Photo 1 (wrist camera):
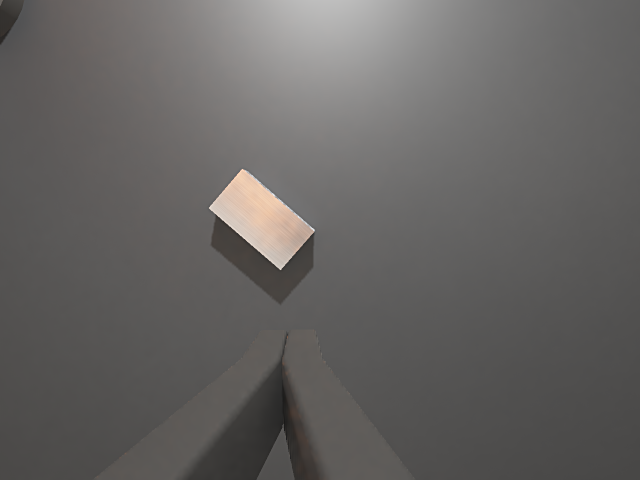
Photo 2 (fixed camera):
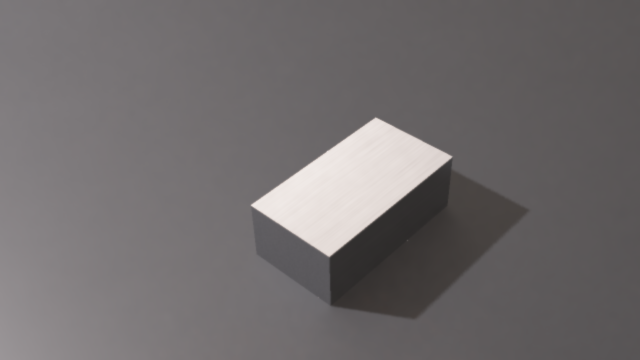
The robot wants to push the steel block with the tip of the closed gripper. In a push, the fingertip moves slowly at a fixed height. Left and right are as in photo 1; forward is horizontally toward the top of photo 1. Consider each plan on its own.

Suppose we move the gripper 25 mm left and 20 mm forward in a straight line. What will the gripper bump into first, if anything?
Nothing

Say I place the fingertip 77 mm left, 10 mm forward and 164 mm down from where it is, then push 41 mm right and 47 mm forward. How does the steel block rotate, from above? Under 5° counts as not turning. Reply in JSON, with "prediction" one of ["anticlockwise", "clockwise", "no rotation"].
{"prediction": "clockwise"}

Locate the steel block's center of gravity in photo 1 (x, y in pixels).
(263, 219)

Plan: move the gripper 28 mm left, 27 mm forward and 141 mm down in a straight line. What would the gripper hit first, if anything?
Nothing

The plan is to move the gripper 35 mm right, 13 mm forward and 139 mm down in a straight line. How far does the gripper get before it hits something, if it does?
All the way

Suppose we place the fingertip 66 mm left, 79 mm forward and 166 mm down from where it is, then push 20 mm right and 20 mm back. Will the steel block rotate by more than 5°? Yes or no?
No

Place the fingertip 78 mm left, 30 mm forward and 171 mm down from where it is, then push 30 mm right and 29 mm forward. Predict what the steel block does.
It slides, and turns clockwise by about 40° (seen from above).

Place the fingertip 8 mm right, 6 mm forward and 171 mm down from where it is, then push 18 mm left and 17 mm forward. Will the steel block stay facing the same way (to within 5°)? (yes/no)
yes

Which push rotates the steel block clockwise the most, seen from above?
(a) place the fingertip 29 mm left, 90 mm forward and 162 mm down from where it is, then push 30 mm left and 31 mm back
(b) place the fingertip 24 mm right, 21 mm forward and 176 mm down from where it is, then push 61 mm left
(b)

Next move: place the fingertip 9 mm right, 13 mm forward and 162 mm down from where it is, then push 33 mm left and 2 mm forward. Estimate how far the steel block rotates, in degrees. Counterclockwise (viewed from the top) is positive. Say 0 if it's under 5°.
-28
